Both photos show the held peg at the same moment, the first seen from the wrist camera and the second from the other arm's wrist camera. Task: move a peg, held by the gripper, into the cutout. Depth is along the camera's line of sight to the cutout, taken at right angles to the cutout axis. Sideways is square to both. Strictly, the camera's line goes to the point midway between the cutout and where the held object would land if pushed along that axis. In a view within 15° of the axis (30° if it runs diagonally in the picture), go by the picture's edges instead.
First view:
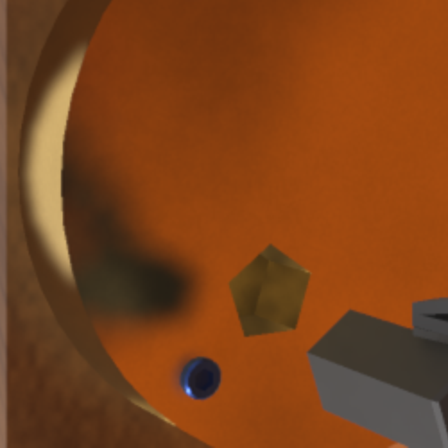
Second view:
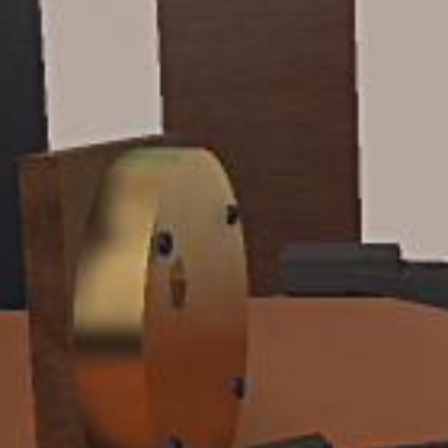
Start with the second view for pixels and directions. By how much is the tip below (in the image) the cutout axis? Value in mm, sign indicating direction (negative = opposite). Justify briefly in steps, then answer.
Tip at (282, 271), cutout at (178, 284)
Gap along the axis ≈ 29.4 mm
Pushed straight in, it lands at (172, 271)
Its miss has a component of 13.0 px up in the image
Scale that way ≈ 3.82 px/mm
Offset = 13.0 / 3.82 = 3.4 mm
Answer: -3.4
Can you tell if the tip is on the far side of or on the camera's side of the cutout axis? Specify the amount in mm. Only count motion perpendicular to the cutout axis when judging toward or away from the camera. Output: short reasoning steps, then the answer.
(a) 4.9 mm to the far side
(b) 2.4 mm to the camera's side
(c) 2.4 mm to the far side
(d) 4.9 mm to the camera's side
The second view: tip at (282, 271), cutout at (178, 284)
The first view: tip at (347, 360), cutout at (270, 293)
Let g be the gap along the axis, d the offset away from the second view's camera, and s the offset downward in the second view
s ≈ -3.4 mm
In the second view it looks 26.4 mm out along the axis: 0.95 g + 0.31 d = 26.4
In the first view it looks 5.5 mm across the axis (down is positive): -0.98 d - 0.21 s = 5.5
Solving: g = 29.4 mm, d = -4.9 mm
Answer: d
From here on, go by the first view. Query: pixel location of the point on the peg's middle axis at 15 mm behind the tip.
(408, 384)
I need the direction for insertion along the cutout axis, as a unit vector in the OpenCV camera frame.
[-0.56, 0.00, 0.83]
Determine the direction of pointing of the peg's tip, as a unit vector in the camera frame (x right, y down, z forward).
[-0.56, 0.00, 0.83]
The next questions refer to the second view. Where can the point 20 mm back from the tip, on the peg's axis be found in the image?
(359, 271)
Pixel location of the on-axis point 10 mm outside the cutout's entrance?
(214, 285)
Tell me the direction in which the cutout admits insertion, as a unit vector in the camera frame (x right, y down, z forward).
[-0.98, 0.01, 0.21]
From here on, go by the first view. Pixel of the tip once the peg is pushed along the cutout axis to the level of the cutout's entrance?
(247, 322)
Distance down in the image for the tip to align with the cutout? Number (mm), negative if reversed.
-5.5
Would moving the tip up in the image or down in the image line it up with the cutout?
up
